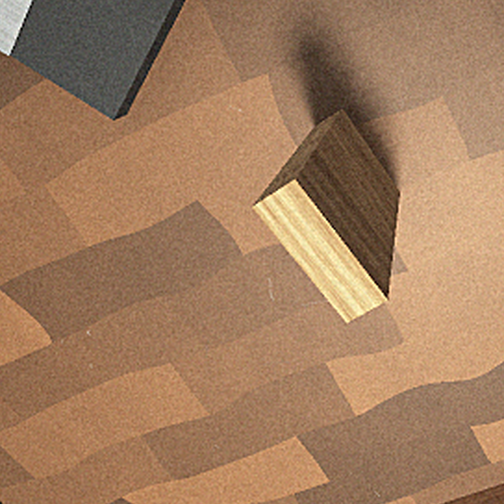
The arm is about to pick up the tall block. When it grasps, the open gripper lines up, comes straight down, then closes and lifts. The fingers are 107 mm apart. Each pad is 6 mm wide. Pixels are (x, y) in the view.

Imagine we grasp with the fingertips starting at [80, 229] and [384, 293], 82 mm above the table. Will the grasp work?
No.
